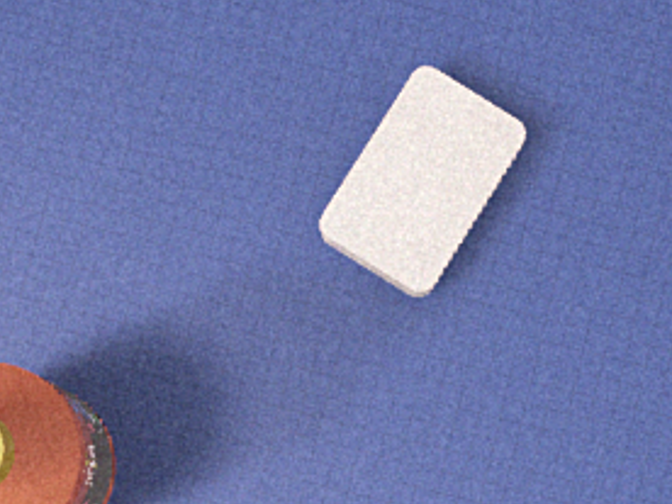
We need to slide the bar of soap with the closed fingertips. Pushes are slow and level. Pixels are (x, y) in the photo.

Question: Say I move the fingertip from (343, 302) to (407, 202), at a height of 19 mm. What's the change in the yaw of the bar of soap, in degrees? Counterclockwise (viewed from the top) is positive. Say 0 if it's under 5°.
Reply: 0
